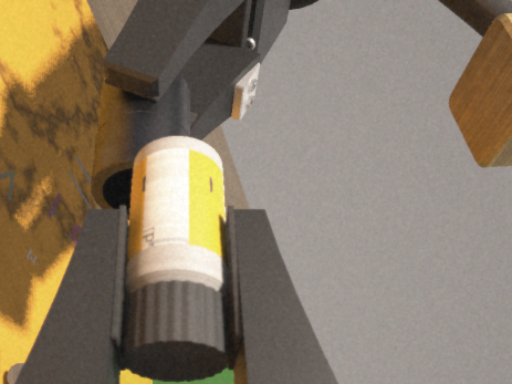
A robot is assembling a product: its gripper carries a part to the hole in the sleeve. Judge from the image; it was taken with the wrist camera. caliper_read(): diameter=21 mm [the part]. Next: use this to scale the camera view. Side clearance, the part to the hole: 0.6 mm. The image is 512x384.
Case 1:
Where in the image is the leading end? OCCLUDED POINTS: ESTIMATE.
(178, 163)
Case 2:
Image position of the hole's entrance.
(141, 193)
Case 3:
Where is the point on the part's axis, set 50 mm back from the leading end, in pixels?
(175, 359)
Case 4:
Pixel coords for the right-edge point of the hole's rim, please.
(180, 195)
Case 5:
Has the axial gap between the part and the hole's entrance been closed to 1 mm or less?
No
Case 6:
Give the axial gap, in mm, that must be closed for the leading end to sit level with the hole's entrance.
9.1 mm
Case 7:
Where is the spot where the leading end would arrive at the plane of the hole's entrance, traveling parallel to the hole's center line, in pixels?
(178, 135)
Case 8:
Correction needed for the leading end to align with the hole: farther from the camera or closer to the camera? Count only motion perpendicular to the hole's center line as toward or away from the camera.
Farther
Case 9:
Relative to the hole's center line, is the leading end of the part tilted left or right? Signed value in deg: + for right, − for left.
0.7
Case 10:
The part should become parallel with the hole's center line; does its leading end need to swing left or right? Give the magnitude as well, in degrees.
Left, 0.7°
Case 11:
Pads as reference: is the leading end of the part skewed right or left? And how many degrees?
Right, 0.6°
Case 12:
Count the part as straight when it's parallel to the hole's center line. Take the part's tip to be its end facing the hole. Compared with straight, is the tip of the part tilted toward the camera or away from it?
The tip is tilted 2.3° away from the camera.
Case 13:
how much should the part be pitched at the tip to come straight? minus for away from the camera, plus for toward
+2.3°
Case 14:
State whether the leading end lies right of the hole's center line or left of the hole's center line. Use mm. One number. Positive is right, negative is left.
9.3
